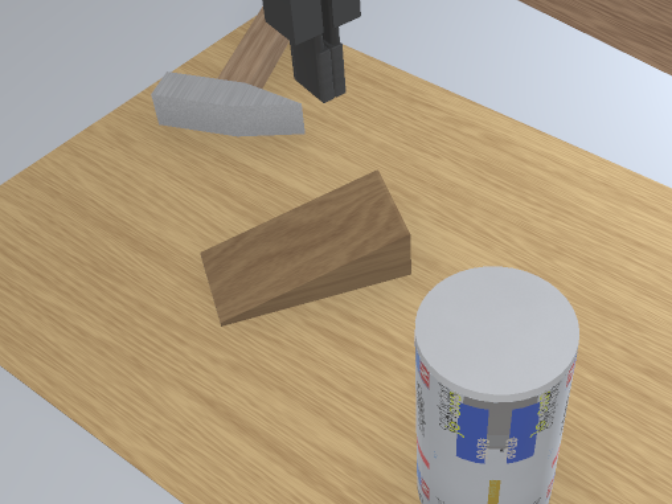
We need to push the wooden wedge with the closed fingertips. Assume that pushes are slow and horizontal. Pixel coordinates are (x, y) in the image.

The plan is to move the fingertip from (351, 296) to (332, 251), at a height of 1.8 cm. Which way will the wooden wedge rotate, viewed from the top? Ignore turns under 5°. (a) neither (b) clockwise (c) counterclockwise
a
